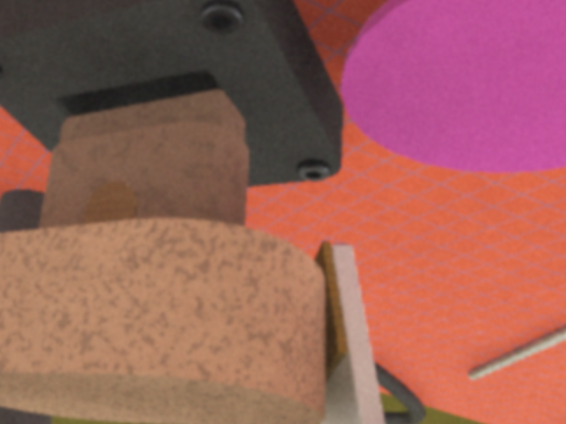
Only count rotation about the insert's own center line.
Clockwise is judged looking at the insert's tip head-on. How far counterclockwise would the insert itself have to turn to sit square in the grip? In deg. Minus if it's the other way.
30
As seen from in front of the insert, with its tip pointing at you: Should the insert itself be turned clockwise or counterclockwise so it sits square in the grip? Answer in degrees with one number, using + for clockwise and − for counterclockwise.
-30
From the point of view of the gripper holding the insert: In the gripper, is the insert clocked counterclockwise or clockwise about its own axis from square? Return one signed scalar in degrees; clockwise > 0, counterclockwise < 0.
-30
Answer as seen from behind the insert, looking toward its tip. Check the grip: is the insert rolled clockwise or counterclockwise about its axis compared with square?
counterclockwise
